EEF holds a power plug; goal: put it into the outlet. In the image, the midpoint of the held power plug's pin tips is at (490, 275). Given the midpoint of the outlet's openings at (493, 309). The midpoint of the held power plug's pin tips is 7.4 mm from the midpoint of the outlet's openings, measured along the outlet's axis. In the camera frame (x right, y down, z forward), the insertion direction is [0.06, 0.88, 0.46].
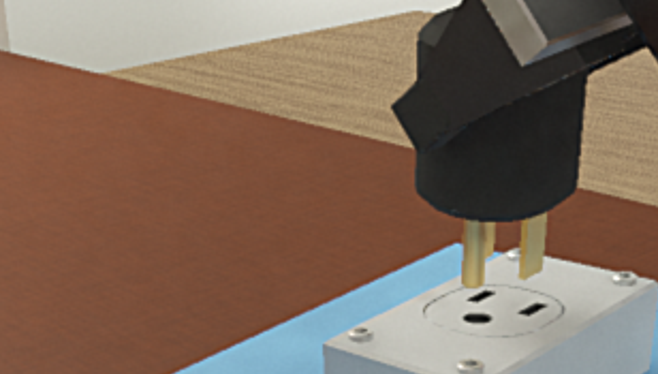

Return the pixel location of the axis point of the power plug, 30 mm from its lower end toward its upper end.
(497, 137)
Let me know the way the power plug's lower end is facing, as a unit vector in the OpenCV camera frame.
[0.08, 0.84, 0.53]
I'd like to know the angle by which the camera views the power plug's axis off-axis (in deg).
65 degrees
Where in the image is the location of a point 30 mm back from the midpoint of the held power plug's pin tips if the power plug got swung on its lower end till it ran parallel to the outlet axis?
(498, 133)
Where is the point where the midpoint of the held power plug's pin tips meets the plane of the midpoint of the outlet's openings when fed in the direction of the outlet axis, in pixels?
(488, 308)
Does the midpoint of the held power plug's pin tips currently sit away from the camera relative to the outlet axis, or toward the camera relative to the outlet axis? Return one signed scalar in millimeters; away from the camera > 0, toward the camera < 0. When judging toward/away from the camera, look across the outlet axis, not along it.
1
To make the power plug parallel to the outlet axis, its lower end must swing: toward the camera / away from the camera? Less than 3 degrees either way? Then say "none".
Toward
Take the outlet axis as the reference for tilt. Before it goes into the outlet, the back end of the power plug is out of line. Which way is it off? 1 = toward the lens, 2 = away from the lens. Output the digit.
1
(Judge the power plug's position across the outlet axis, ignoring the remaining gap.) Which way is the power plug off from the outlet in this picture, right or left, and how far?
Left, 1 mm
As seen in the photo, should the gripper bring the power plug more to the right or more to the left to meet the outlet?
It should bring it more to the right.
